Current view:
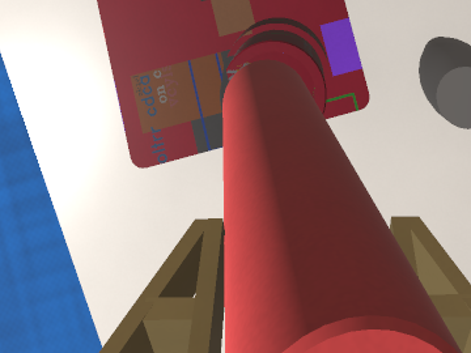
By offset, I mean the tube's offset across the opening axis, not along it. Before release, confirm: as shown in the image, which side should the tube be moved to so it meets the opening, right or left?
Right
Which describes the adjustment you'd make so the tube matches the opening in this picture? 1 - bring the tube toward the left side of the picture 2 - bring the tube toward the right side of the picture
2
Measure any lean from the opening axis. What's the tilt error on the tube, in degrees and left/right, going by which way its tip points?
7° left
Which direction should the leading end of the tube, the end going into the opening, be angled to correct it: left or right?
right
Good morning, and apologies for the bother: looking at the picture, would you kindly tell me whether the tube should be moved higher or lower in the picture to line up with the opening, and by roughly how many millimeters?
Higher, by 0.8 mm
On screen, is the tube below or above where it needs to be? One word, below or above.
below
